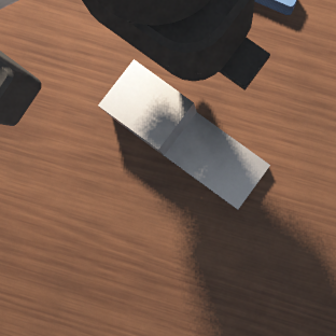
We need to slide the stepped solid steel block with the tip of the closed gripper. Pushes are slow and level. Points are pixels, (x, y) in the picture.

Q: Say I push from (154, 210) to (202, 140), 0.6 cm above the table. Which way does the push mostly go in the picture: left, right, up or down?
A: up

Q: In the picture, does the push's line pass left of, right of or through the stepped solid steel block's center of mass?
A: Right of it

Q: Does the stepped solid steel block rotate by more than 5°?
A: Yes
